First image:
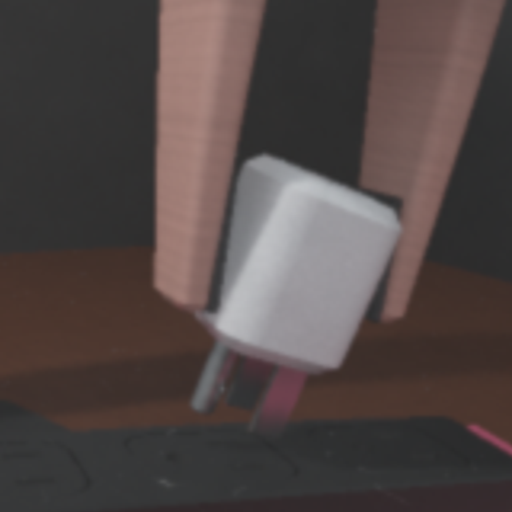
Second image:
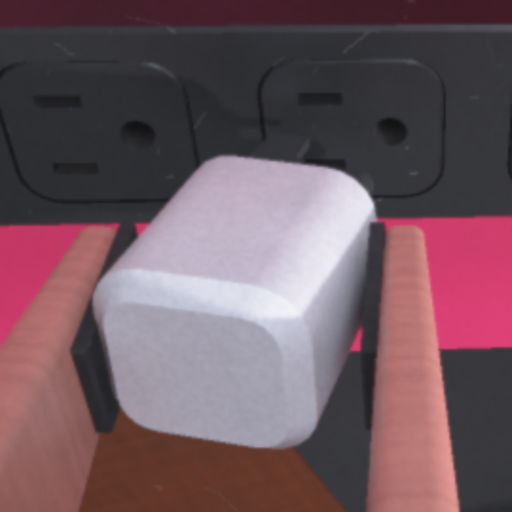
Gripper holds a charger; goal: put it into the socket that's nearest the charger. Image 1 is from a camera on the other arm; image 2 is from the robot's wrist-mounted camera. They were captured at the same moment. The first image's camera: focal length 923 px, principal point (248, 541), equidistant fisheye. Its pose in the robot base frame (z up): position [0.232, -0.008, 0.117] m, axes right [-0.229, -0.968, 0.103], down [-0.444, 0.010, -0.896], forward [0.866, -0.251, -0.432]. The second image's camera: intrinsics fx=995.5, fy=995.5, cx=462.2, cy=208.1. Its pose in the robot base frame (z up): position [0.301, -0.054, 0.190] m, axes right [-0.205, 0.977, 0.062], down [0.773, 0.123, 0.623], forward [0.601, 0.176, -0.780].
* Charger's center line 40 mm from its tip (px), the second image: (225, 332)
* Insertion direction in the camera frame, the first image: [-0.10, 0.90, 0.43]
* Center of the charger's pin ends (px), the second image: (324, 177)
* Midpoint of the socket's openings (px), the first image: (210, 456)
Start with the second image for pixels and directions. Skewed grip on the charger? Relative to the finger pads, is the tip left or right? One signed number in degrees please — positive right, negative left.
13
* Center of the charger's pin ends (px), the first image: (227, 415)
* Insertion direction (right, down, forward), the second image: [-0.06, -0.62, 0.78]
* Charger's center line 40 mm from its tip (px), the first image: (310, 224)
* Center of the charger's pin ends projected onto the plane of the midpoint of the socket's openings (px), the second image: (326, 154)
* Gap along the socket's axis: 6 mm
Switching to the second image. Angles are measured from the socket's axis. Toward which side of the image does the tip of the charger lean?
Right
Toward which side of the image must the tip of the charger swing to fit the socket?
Left
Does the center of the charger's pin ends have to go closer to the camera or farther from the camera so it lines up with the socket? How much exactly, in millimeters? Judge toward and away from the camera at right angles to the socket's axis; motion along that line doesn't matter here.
Closer, 5 mm
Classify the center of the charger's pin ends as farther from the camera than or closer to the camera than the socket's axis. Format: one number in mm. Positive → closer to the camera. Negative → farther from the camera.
-5
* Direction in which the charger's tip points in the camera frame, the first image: [-0.38, 0.83, 0.41]
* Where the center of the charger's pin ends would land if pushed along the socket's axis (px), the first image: (224, 447)
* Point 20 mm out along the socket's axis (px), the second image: (350, 210)
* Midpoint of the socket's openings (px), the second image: (353, 132)
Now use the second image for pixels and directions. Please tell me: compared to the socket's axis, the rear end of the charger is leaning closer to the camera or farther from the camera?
Closer
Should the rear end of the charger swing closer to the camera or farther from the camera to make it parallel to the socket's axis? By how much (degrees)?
Farther, 6°
